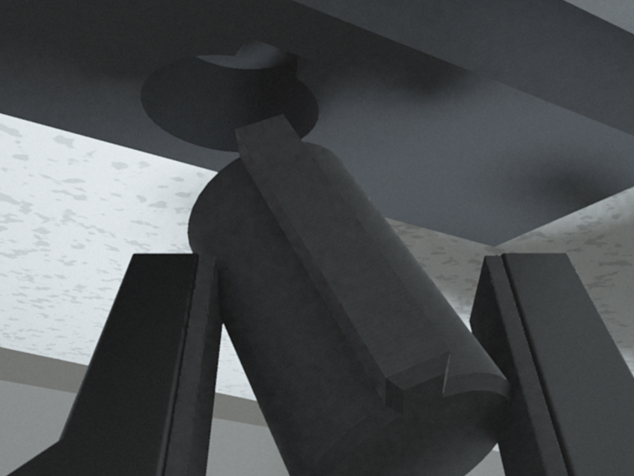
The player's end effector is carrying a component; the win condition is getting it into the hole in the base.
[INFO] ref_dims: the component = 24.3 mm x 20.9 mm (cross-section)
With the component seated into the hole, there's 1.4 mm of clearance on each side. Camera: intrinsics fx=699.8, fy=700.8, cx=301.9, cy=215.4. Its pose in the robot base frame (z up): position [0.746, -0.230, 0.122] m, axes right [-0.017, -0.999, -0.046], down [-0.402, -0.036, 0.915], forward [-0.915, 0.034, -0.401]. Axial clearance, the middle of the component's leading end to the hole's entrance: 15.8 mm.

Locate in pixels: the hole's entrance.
(230, 109)

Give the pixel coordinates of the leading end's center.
(269, 209)

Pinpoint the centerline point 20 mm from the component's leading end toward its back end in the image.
(341, 332)

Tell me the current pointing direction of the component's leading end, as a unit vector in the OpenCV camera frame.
[-0.39, -0.63, 0.67]

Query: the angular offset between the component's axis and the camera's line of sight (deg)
46

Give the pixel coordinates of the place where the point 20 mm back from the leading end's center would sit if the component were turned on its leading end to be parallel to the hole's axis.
(257, 377)

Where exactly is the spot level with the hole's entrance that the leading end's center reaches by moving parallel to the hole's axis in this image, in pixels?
(277, 97)

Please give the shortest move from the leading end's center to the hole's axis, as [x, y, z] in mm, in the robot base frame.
[-3.1, 6.4, 0.0]

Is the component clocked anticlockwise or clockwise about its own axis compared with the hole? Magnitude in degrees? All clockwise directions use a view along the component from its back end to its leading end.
28° anticlockwise

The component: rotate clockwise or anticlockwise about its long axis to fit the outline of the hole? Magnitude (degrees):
28° clockwise

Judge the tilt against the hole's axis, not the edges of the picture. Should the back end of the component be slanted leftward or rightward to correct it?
It should be slanted leftward.

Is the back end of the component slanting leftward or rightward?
It slants rightward.

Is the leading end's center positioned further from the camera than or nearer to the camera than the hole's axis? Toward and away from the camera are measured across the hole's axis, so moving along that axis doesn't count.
Nearer

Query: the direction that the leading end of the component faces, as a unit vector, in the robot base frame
[-0.36, 0.44, -0.82]

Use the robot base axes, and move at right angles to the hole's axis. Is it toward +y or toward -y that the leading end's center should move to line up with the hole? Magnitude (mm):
6.4 mm +y

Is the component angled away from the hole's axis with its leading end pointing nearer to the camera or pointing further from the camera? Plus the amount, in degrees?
27° further

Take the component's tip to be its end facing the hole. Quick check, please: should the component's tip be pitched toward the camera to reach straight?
Yes

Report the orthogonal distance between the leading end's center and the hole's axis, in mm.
7.1
